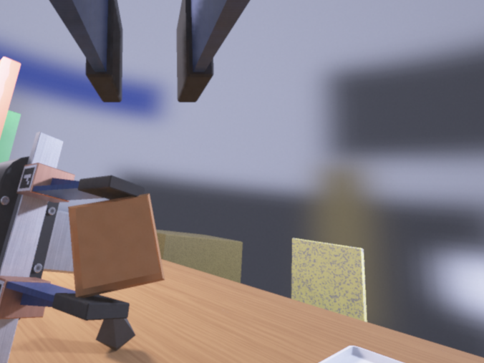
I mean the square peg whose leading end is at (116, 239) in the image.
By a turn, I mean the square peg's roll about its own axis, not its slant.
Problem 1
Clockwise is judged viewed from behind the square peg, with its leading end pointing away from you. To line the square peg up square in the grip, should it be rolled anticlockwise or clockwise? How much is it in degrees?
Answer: Anticlockwise, 18°
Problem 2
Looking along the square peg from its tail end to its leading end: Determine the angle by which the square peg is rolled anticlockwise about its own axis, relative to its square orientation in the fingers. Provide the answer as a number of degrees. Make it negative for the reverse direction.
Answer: -18
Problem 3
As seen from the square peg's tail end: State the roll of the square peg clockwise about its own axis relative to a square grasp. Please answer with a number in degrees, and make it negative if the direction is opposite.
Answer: 18
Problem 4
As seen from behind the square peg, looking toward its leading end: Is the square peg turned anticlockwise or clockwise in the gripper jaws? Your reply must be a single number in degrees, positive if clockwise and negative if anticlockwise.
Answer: 18
